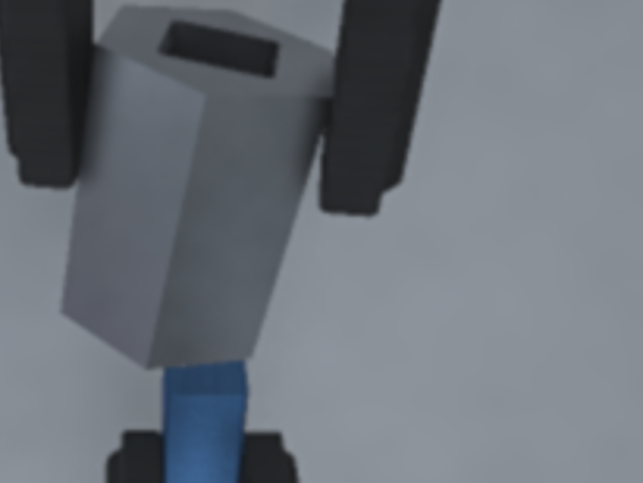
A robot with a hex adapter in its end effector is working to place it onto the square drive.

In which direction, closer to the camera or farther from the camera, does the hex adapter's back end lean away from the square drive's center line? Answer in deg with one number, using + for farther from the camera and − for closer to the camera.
3
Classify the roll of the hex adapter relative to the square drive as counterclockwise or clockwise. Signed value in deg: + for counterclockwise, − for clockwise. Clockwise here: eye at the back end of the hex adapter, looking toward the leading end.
-10
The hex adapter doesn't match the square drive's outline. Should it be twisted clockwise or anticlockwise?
anticlockwise
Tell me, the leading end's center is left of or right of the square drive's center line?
left
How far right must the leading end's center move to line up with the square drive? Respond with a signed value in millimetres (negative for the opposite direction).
4.8
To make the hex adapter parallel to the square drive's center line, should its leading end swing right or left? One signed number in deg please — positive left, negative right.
-9
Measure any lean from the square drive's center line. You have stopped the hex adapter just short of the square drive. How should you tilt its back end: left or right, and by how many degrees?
Left, 9°
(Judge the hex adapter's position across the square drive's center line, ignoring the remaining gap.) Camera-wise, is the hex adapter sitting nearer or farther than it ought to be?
nearer
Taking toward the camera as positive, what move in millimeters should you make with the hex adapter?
-3.5 mm
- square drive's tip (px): [204, 366]
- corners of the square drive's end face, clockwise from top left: [162, 340], [242, 340], [250, 394], [164, 394]
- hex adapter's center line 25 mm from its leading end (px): [215, 73]
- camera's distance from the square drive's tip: 10.2 cm
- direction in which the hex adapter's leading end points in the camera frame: [-0.15, 0.77, 0.62]
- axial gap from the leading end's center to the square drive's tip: 11.0 mm
